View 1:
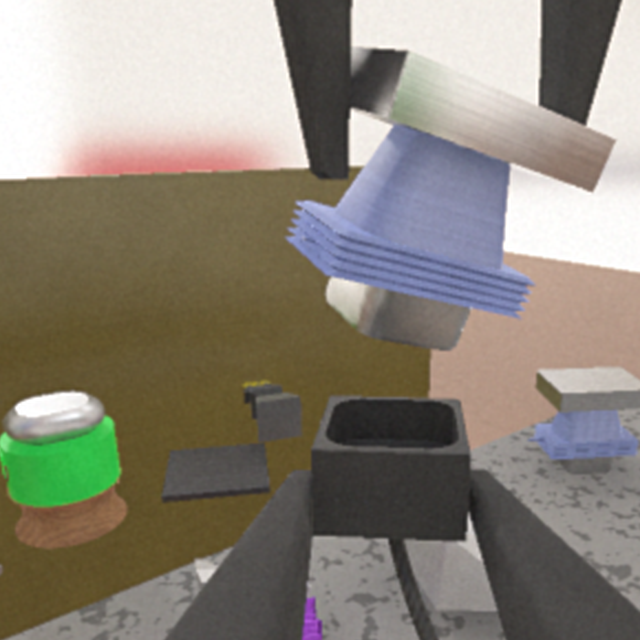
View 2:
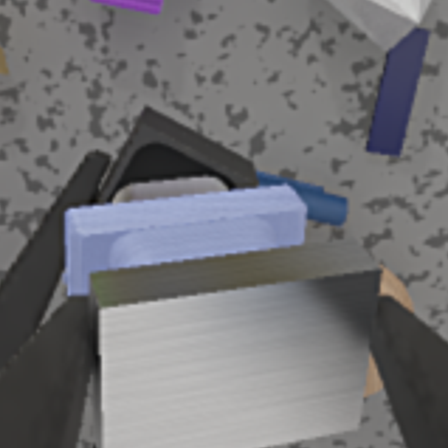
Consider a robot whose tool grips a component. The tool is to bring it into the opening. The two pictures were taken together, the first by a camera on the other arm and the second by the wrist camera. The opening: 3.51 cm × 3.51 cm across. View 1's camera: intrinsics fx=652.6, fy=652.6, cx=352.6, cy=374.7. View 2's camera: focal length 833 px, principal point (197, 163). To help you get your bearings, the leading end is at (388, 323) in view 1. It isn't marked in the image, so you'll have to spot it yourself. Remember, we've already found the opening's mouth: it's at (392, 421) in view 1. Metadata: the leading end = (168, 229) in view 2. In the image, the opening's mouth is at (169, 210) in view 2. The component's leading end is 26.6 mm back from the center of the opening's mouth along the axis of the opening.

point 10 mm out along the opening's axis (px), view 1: (393, 387)
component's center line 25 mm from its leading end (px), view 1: (420, 234)
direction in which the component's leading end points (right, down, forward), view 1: [-0.31, 0.89, 0.34]
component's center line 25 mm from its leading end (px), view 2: (194, 280)
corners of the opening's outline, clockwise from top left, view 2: (144, 132), (249, 187), (192, 283), (90, 232)
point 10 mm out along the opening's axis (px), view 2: (168, 221)
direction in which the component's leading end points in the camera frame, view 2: [-0.28, -0.43, 0.86]
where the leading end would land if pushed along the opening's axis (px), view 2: (170, 197)
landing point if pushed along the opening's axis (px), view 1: (387, 416)
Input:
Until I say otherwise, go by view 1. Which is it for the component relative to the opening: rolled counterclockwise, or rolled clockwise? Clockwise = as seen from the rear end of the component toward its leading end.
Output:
counterclockwise
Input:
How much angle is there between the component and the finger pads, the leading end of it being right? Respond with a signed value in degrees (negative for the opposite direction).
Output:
-16
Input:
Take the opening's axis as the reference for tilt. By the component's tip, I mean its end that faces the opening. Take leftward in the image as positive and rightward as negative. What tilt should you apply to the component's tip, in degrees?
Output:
-18°
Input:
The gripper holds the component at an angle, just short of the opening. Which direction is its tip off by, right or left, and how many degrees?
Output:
Left, 18 degrees
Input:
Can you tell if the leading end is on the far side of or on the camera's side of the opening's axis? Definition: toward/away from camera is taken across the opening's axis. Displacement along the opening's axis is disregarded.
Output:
far side
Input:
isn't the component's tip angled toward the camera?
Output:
no
